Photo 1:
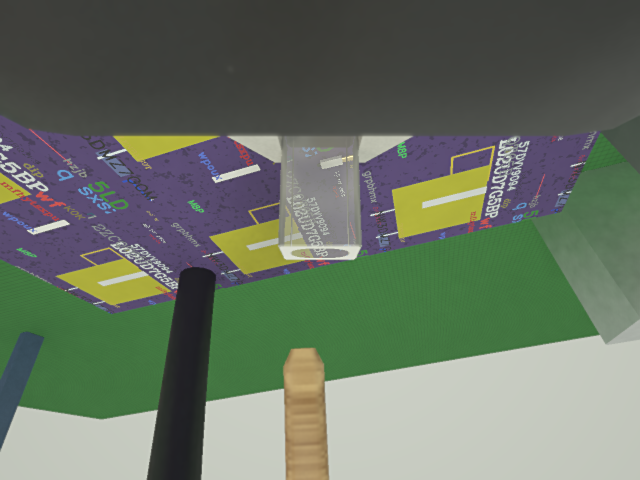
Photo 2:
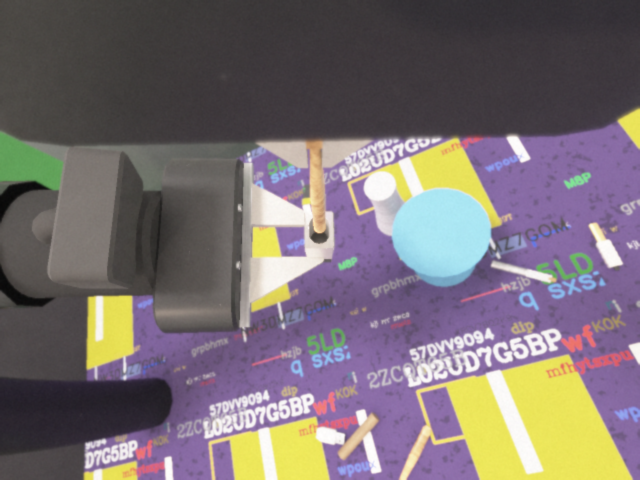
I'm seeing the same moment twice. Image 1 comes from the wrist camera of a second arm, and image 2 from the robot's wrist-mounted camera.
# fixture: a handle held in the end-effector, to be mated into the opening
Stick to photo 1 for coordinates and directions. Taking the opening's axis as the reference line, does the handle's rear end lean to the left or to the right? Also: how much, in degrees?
Right, 3°

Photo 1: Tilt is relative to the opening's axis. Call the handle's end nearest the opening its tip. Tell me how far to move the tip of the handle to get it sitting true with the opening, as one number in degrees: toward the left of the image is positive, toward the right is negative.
-3°

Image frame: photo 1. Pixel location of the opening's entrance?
[320, 253]

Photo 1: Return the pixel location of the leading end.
[303, 348]

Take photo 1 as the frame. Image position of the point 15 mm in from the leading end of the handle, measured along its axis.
[305, 414]

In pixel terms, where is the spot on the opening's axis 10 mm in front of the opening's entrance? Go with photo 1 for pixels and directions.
[320, 291]

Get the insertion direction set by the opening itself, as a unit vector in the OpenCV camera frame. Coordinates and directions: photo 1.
[0.00, -0.97, 0.26]

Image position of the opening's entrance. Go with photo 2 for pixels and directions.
[319, 229]

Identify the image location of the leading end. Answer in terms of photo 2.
[319, 225]

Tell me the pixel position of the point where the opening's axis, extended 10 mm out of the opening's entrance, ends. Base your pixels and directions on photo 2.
[319, 224]

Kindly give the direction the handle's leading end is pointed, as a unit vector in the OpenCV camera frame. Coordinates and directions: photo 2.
[0.02, 0.27, 0.96]

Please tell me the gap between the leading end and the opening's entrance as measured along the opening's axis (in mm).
24 mm

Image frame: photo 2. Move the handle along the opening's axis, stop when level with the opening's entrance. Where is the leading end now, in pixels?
[319, 237]

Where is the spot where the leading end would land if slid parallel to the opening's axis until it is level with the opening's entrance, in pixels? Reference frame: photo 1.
[304, 253]

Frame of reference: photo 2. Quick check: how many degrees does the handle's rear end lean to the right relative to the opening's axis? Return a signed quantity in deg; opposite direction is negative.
-1
